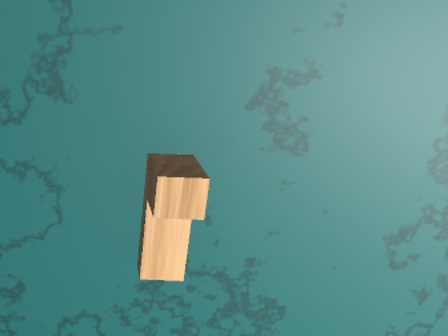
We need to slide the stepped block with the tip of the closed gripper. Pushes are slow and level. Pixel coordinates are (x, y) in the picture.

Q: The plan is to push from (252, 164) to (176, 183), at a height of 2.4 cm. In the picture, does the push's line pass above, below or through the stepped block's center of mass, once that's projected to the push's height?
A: Above it

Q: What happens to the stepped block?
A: It slides, and turns counterclockwise by about 25° (seen from above).
